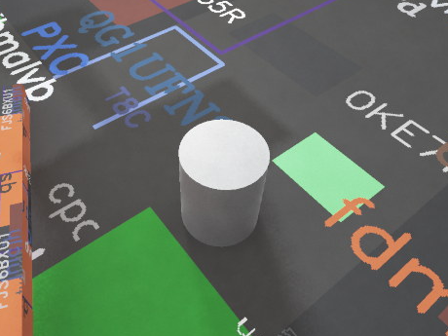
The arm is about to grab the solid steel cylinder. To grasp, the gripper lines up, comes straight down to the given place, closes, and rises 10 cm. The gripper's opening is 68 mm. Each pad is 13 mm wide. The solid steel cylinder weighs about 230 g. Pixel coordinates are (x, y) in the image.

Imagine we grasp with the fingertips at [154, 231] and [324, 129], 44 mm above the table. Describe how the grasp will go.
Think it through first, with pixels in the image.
Way in: clear.
Between the pads: nothing. They close 6 mm short of it.
Answer: The fingers miss it, and close on air.
